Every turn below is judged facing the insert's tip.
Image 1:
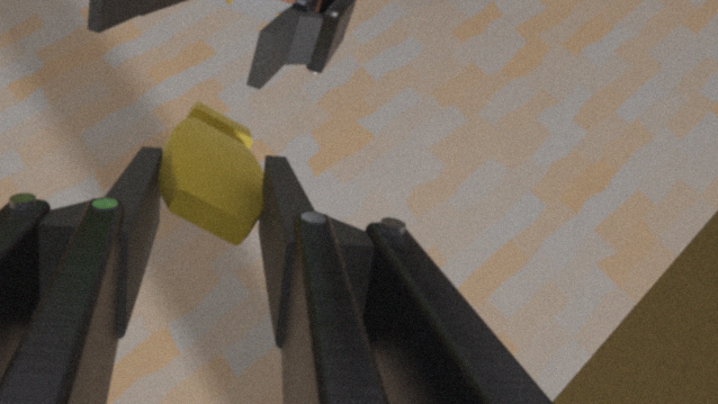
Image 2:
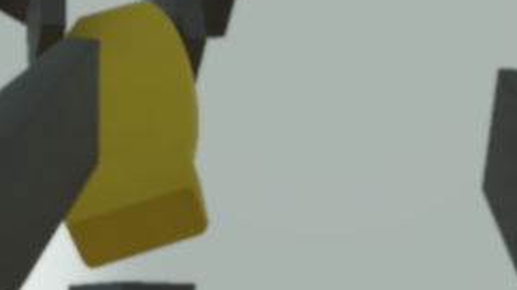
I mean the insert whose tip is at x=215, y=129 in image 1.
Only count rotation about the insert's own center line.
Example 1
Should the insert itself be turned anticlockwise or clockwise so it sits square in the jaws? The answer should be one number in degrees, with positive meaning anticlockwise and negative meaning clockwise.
-26
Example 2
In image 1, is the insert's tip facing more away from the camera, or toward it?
away
